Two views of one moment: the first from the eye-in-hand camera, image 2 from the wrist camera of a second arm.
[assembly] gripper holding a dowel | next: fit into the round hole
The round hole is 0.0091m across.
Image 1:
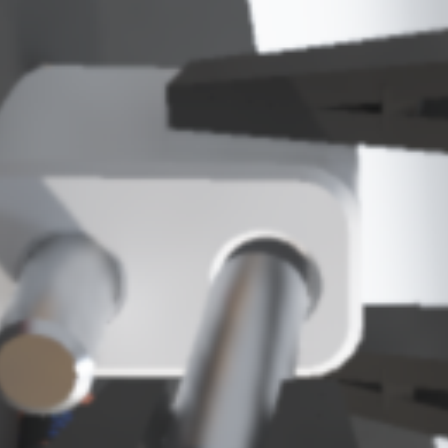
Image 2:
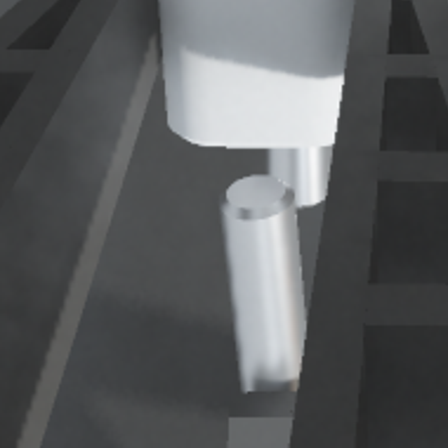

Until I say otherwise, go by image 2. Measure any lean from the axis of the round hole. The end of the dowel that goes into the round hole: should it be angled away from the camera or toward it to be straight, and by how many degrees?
Away from the camera, 3°

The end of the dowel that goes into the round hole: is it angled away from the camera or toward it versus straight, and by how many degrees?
Toward the camera, 3°

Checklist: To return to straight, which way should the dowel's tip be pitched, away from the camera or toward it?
The tip should be pitched 3° away from the camera.

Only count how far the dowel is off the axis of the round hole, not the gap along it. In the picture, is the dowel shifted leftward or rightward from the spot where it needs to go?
It's shifted leftward.

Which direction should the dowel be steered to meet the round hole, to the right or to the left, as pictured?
It should be steered to the right.

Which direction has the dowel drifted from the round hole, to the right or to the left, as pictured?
It has drifted to the left.

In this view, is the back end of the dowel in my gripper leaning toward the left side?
No

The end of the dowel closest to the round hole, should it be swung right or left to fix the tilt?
It should be swung right.

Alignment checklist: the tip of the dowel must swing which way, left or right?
right
